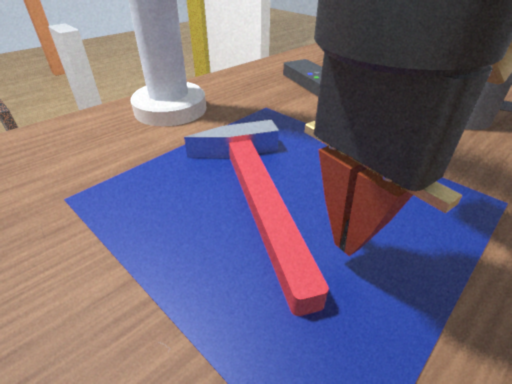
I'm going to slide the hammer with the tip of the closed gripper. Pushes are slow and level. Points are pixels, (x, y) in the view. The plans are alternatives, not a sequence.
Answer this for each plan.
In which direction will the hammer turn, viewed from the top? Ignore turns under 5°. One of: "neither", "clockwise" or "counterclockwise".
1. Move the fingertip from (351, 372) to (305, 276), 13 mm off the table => neither
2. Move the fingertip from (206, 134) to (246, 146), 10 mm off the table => neither
